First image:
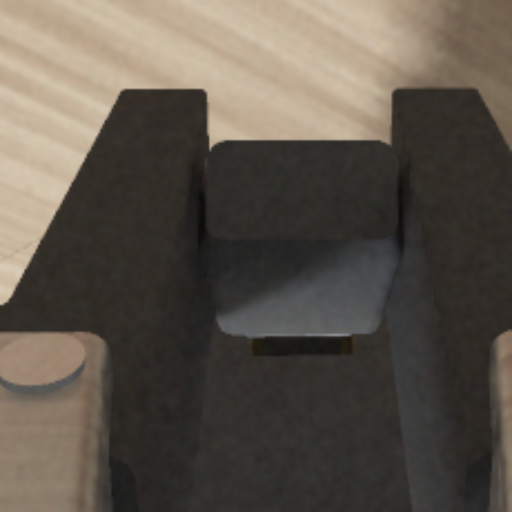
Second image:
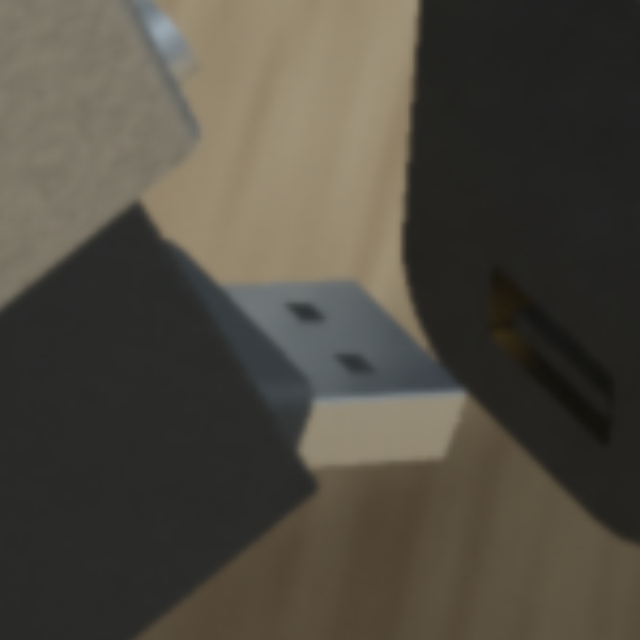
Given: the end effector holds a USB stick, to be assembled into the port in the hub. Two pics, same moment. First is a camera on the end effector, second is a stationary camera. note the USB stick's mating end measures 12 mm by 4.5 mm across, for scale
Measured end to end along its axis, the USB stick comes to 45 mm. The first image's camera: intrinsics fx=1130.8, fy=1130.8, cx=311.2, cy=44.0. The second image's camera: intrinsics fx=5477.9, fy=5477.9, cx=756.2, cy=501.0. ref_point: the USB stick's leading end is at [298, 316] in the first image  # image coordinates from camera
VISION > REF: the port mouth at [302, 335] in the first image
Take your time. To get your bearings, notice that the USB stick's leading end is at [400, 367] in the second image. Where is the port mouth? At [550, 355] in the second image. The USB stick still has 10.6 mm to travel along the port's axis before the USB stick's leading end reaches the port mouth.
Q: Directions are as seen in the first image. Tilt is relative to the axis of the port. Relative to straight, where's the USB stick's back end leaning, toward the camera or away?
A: It's leaning toward the camera.

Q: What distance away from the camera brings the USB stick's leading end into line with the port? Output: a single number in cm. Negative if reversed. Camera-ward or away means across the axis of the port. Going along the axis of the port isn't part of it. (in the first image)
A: 0.3

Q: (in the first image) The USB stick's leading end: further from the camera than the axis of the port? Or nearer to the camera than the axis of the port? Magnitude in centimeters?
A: 0.3 cm nearer

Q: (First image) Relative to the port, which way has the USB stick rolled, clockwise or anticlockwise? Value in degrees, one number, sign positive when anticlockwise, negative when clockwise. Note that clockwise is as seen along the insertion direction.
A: 0

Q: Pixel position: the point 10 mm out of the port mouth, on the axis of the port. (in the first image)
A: [302, 293]

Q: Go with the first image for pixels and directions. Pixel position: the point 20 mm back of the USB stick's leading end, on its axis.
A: [299, 271]

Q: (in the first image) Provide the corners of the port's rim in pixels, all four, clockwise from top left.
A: [250, 316], [353, 316], [355, 355], [249, 355]

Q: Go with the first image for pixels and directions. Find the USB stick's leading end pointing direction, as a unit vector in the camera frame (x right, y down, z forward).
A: [-0.02, 0.43, 0.90]

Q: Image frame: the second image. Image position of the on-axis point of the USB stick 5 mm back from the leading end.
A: [328, 371]

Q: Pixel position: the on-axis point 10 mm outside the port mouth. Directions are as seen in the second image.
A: [402, 405]

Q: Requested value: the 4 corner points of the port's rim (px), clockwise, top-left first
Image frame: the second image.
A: [492, 260], [616, 379], [608, 451], [486, 332]

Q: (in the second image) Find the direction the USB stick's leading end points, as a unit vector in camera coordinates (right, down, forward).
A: [0.75, -0.06, 0.65]

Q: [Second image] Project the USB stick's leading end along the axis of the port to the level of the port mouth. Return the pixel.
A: [558, 314]

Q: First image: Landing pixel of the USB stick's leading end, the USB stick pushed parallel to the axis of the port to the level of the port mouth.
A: [298, 360]

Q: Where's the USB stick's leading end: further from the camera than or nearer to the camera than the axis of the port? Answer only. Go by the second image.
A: nearer

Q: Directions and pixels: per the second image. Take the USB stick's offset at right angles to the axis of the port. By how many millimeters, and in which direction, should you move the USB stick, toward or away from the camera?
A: 3 mm away from the camera
